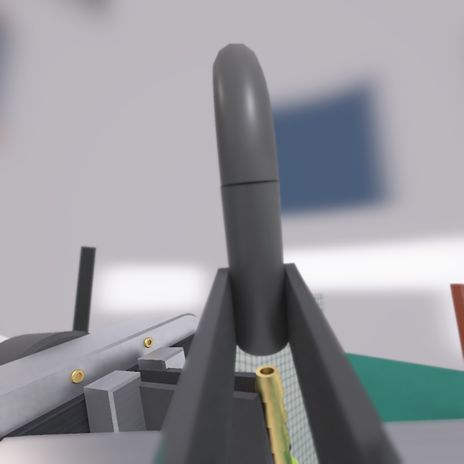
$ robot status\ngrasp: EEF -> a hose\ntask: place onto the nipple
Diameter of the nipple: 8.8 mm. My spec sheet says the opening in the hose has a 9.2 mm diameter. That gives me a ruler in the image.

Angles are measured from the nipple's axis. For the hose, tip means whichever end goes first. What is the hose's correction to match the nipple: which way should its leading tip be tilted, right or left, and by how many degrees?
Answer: Right, 2 degrees
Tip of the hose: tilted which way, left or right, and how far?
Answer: 2° to the left
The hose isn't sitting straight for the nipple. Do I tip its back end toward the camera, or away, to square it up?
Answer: Away
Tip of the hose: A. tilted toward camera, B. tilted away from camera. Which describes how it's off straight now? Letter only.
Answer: B
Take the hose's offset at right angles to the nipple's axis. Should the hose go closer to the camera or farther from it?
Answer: Farther
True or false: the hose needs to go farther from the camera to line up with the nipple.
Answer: True
